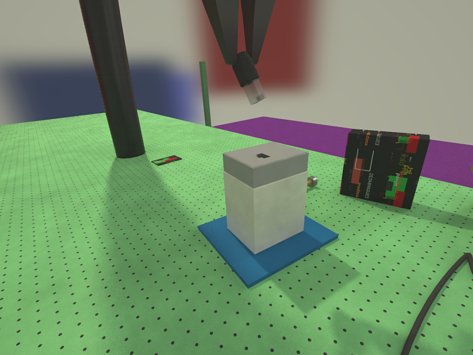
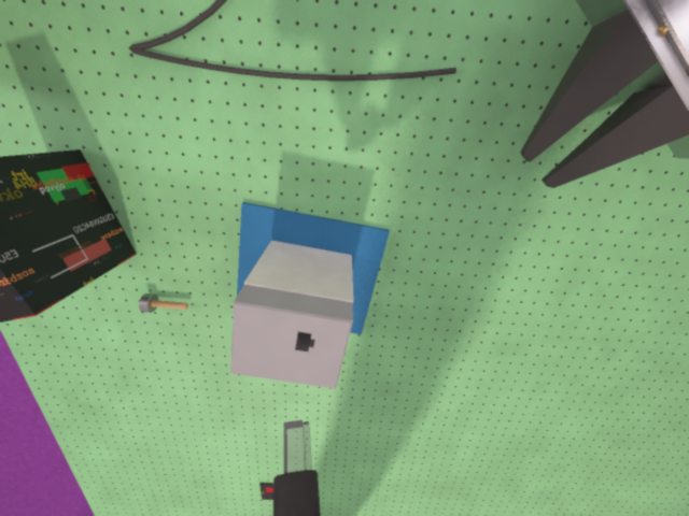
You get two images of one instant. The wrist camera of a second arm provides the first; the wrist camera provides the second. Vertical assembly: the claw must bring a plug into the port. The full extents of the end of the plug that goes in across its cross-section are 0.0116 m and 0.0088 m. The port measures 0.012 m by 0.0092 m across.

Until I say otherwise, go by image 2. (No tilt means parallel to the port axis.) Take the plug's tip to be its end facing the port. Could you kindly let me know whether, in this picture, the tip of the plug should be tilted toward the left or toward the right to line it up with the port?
The tip should be tilted toward the right.
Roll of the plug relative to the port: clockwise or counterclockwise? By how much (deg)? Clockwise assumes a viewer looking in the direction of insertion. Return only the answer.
10.6° counterclockwise
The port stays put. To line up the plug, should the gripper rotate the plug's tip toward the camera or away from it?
Rotate the tip 22.7° away from the camera.
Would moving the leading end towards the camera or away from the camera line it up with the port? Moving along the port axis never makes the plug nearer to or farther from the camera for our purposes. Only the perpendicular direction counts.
towards
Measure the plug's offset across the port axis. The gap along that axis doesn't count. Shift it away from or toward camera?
Toward
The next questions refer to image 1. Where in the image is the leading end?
(258, 101)
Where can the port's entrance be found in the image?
(262, 155)
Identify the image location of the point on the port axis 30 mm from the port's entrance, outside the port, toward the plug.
(262, 119)
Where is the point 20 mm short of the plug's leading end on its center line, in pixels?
(247, 76)
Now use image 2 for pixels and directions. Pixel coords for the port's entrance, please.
(303, 342)
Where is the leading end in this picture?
(294, 424)
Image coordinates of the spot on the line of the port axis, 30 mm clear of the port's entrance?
(293, 390)
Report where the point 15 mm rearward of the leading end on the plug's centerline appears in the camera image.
(295, 473)
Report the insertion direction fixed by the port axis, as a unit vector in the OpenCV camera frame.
[0.01, -0.41, 0.91]
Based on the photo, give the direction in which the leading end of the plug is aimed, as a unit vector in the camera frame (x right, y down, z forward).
[-0.14, -0.75, 0.65]
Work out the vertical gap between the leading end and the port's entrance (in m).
0.0434
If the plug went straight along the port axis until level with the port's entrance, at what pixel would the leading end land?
(308, 345)
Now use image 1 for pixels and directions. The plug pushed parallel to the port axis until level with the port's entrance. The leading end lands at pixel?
(259, 155)
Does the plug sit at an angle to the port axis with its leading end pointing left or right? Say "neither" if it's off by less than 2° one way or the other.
right
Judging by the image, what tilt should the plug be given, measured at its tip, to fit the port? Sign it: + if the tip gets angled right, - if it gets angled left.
-24.0°
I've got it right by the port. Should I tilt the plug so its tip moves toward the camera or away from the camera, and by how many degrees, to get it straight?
Tip away from the camera, 10.4°
